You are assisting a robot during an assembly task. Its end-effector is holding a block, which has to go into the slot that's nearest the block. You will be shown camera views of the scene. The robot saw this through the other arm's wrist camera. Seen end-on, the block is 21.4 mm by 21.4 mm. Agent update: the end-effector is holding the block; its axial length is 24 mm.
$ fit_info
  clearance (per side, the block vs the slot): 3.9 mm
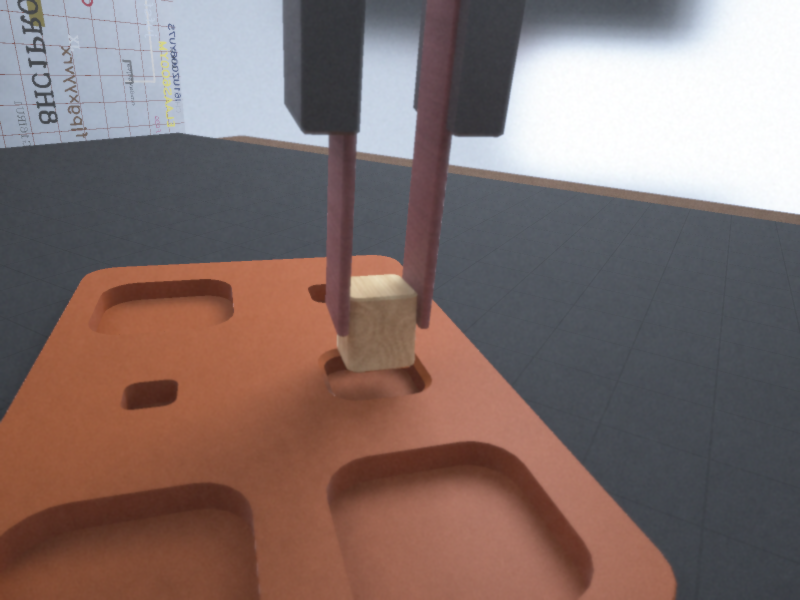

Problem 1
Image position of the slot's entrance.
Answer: [373, 369]

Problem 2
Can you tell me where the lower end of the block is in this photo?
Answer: [374, 356]

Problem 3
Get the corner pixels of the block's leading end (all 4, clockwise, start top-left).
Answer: [338, 346], [395, 340], [413, 366], [351, 373]

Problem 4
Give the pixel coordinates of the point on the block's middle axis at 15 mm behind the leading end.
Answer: [375, 312]

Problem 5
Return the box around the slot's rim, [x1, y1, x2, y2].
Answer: [320, 344, 432, 399]

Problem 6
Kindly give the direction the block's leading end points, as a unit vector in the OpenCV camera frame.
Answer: [-0.03, 0.94, 0.35]

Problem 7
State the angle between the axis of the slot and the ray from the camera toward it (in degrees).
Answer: 60

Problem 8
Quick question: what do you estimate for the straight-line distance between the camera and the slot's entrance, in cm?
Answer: 18.0 cm

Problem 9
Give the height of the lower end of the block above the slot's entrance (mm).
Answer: 4

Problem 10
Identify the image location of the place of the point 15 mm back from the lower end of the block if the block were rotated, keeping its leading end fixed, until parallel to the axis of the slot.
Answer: [376, 313]

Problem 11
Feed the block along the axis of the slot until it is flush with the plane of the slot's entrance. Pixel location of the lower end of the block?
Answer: [374, 365]

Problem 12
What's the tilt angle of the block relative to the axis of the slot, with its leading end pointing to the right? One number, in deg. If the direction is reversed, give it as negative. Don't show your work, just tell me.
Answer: +1

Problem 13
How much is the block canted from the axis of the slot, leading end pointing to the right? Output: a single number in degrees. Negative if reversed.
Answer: +1

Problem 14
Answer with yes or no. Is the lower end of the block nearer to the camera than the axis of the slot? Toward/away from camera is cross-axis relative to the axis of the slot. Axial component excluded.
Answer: No

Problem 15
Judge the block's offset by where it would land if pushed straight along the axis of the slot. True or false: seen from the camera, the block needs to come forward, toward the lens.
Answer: True

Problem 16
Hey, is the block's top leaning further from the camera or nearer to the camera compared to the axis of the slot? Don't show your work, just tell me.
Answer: Further

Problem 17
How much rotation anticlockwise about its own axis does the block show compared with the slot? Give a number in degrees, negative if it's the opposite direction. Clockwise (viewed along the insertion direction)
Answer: 0

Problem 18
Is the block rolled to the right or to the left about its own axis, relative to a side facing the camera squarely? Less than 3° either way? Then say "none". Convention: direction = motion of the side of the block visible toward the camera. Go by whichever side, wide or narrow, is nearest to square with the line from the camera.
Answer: Right

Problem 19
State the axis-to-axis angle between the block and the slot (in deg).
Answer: 3
